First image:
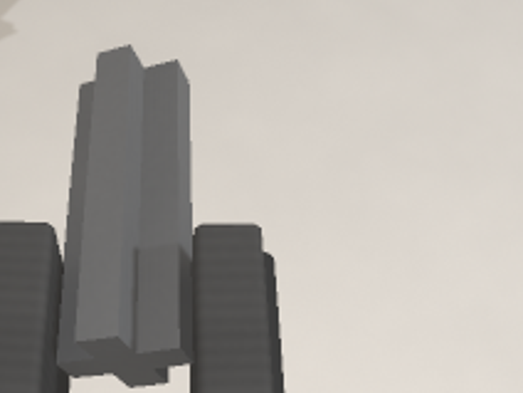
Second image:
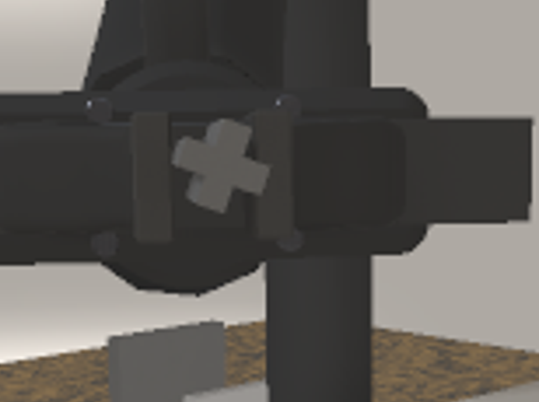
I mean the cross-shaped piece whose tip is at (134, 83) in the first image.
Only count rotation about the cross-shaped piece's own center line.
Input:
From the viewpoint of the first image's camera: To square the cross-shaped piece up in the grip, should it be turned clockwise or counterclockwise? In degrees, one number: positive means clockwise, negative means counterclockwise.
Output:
20
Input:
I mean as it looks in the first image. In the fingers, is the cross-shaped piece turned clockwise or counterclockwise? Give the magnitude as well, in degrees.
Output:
Counterclockwise, 20°
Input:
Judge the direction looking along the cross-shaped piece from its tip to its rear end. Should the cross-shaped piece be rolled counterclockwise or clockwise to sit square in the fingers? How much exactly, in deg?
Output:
Counterclockwise, 20°
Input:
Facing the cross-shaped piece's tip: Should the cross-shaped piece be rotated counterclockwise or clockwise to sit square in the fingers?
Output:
Counterclockwise
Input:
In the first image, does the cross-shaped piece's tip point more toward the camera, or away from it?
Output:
Away
